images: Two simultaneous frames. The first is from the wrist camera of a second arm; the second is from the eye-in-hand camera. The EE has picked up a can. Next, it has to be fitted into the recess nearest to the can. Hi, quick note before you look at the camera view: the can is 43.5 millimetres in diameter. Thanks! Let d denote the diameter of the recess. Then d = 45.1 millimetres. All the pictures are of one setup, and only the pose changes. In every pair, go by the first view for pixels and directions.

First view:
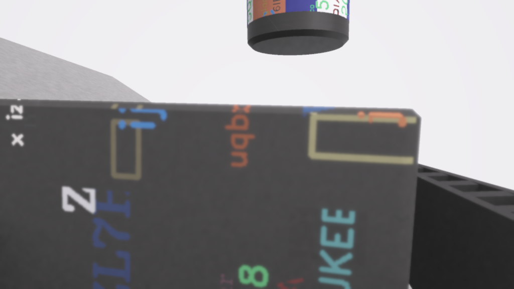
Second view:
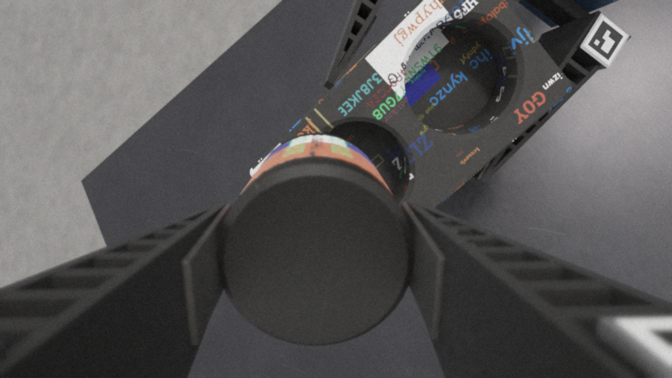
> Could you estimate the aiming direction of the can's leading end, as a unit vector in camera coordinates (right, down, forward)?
[0.01, 0.99, 0.11]

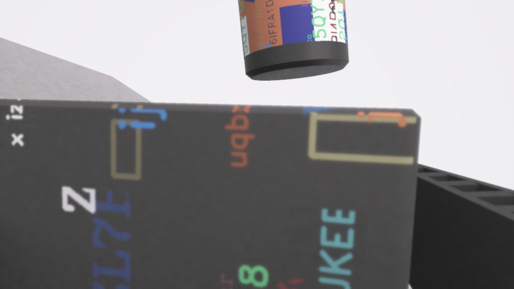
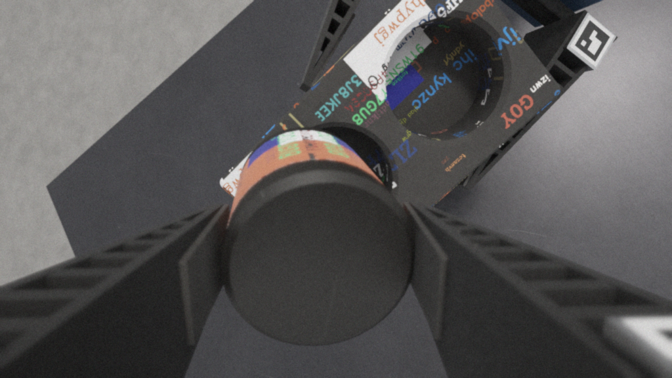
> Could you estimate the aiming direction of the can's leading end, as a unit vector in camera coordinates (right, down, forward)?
[0.10, 0.99, 0.10]

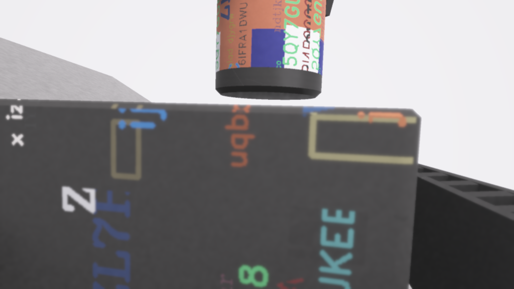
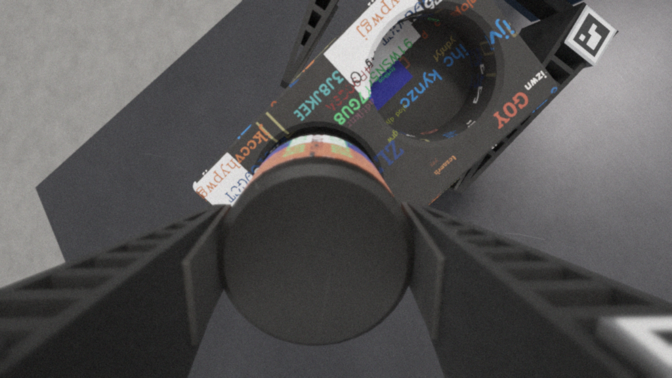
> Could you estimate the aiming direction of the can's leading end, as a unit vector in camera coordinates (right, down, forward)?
[-0.03, 1.00, 0.08]

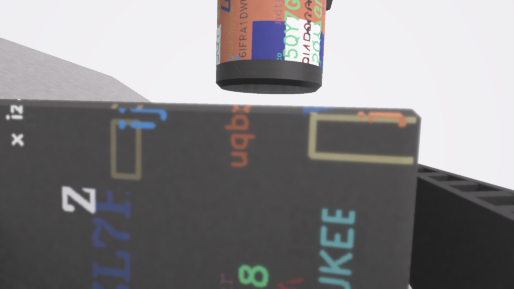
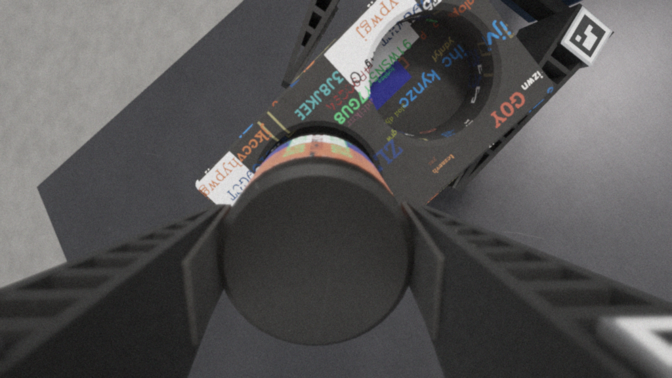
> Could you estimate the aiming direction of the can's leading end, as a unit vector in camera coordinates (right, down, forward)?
[-0.03, 1.00, 0.08]
